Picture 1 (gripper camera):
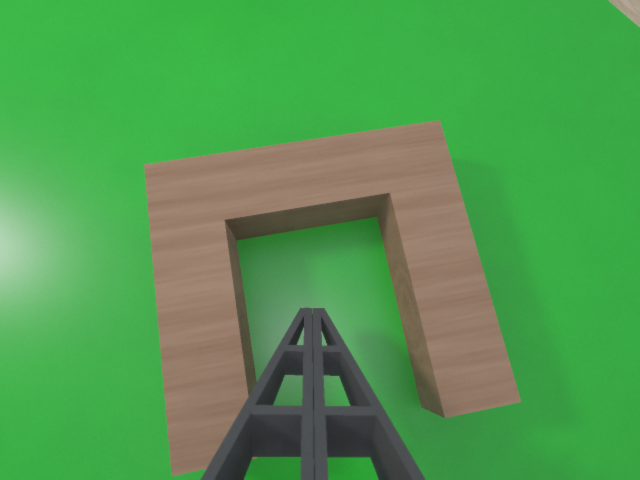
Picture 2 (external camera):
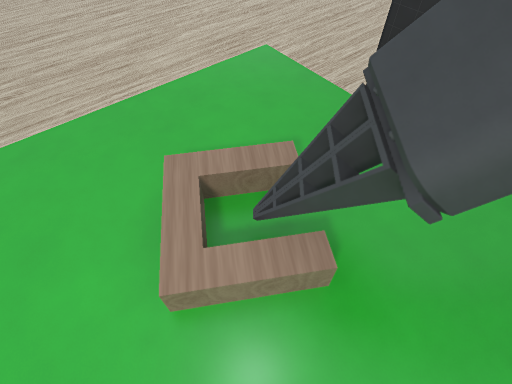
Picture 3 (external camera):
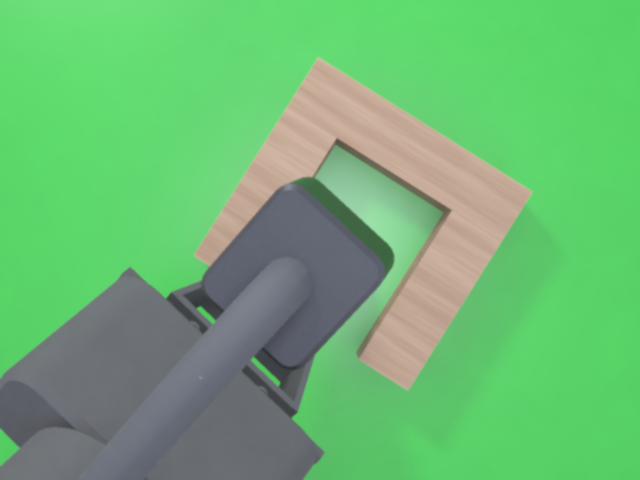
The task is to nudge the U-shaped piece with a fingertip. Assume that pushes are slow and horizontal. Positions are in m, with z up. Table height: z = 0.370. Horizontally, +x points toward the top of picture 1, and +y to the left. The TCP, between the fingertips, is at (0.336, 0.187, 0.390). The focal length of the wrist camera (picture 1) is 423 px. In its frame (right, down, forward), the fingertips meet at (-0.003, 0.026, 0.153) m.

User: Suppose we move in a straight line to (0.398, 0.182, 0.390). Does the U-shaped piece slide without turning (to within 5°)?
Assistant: Yes.
